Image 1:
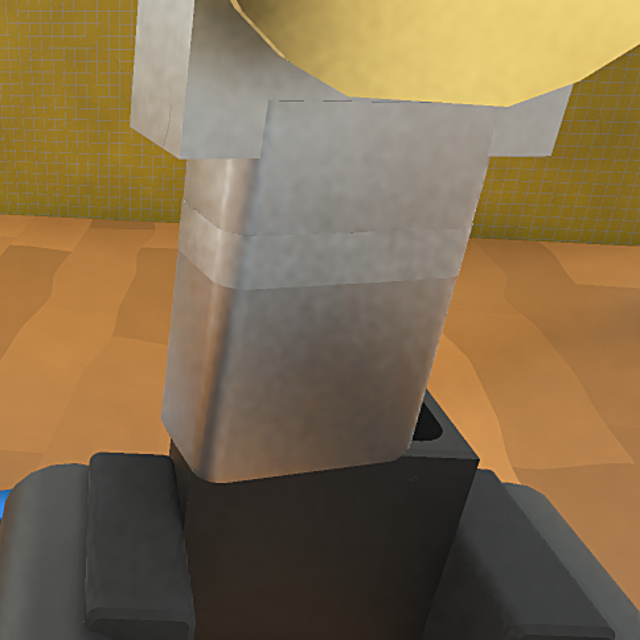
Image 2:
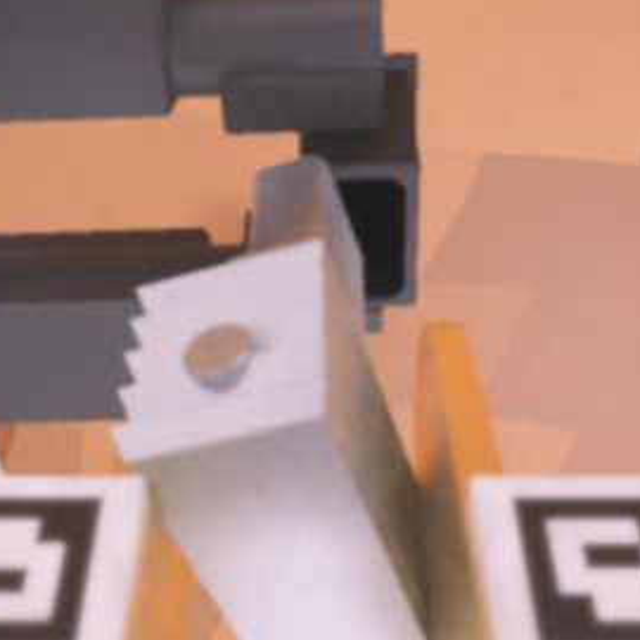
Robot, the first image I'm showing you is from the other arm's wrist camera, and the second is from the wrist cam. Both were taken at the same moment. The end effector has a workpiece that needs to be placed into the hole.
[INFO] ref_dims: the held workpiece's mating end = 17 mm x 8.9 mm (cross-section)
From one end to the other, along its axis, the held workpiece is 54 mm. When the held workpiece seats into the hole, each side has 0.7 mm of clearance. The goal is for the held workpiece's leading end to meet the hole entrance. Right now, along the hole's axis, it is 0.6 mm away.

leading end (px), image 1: [282, 438]
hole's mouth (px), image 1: [317, 403]
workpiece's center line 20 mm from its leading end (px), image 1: [333, 165]
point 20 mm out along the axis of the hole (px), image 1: [368, 155]
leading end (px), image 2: [308, 217]
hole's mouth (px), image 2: [364, 242]
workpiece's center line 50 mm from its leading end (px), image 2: [308, 556]
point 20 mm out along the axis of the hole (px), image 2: [371, 351]
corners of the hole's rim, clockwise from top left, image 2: [319, 179], [407, 176], [404, 299], [324, 301]
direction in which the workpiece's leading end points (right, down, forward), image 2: [0.00, -0.67, 0.74]
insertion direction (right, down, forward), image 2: [0.00, -0.67, 0.74]
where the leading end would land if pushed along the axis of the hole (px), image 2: [308, 214]
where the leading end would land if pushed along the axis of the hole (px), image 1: [281, 445]
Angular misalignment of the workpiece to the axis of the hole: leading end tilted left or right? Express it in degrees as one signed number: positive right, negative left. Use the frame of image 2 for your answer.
0
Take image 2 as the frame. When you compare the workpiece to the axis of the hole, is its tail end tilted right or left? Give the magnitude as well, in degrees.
0°
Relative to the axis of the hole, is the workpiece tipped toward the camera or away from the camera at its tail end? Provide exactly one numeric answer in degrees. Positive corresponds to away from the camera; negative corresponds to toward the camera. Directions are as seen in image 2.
0
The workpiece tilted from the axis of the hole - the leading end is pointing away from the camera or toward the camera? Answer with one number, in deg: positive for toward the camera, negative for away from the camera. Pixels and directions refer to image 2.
0
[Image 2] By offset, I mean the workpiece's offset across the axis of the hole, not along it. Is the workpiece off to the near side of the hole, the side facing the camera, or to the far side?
near
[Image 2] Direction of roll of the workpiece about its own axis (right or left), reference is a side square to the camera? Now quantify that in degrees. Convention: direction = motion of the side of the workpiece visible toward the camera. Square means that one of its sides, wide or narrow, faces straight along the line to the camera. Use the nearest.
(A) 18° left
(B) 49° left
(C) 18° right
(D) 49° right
A
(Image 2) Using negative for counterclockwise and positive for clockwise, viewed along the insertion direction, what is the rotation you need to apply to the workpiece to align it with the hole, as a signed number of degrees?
+16°
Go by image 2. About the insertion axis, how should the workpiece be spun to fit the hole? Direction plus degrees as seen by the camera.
CW 16°
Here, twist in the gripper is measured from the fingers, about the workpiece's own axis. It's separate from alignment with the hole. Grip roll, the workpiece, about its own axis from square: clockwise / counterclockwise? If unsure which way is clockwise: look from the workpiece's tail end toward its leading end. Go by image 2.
counterclockwise
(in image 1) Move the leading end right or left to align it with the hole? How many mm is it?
right, 2.0 mm
